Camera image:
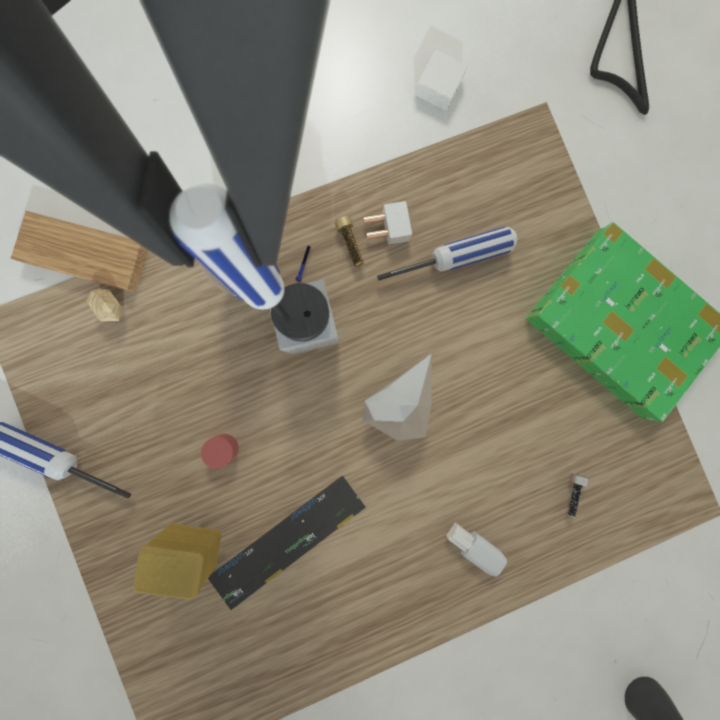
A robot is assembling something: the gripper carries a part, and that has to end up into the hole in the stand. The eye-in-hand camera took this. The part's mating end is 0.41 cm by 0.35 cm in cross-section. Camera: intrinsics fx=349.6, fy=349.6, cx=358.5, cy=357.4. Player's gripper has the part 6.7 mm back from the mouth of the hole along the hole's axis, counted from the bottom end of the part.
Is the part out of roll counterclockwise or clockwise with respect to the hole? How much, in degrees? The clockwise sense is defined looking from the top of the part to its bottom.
Can't tell exactly from this view: somewhere between 27° clockwise and 7° counterclockwise. A closer look or another angle would help.
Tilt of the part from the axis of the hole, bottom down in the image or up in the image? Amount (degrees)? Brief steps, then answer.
Bottom at (286, 318)
50 mm back along its center line: (261, 286)
If it were straight, that would be at (266, 299)
The difference has a component of 12.6 px up in the image
At about 2.45 px/mm, that's 12.6 / 2.45 = 5.1 mm
Its top leans asin(5.1 / 50) = 6° that way, so its bottom points down in the image
So: Down, 6°
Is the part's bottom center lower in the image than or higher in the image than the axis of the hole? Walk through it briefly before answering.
Bottom at (286, 318), hole at (307, 313)
Gap along the axis ≈ 6.7 mm
Pushed straight in, it lands at (288, 320)
Its miss has a component of 6.6 px down in the image
Scale that way ≈ 1.75 px/mm
Offset = 6.6 / 1.75 = 3.8 mm
So: Lower
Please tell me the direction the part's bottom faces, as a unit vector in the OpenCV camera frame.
[0.00, 0.14, 0.99]
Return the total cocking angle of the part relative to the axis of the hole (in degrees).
6°
